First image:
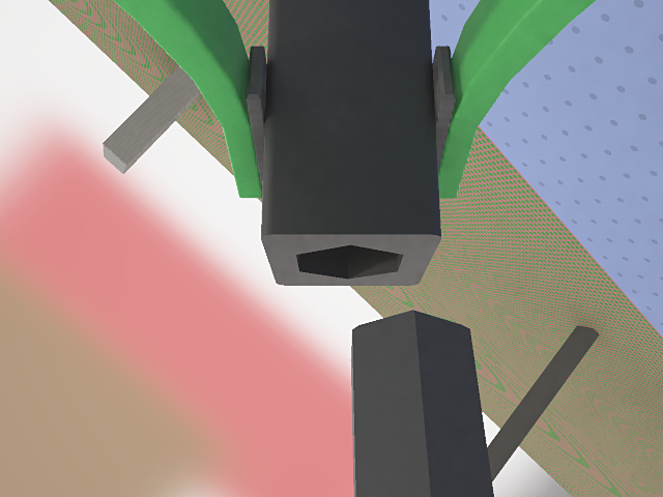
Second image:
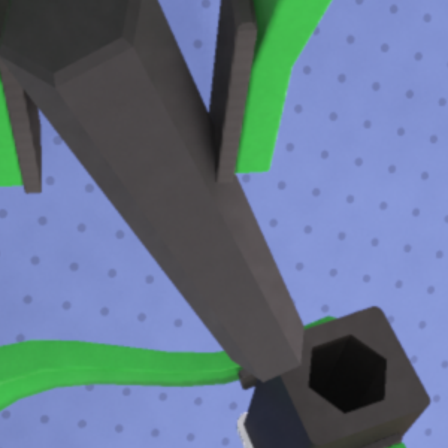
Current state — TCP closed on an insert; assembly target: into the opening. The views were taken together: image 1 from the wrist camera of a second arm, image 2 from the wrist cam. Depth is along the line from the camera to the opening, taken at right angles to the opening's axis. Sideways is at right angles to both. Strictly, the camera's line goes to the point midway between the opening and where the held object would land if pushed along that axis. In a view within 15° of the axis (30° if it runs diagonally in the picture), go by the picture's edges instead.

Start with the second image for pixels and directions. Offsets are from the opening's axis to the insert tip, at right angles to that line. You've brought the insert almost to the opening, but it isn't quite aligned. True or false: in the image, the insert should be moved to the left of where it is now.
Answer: False

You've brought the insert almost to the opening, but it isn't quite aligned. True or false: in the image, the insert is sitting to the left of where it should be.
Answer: True

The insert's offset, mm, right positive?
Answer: -14.6 mm

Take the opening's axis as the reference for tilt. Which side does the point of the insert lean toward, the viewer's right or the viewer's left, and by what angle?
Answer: The viewer's right, 12.6°

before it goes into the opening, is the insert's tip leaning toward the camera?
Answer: no
